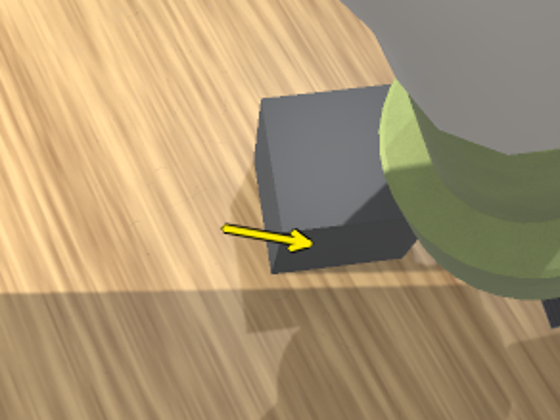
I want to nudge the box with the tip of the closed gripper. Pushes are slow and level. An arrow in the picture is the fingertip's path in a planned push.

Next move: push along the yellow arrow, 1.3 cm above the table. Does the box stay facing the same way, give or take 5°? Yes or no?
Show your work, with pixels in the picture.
The push goes from (225, 228) to (307, 243).
In the picture, it goes mostly right.
The center of mass is at (335, 183). Projected to the push's height, it's at (329, 199).
The push's line passes below the center of mass.
Pushing right, below the center of mass, turns it counterclockwise.
Answer: No
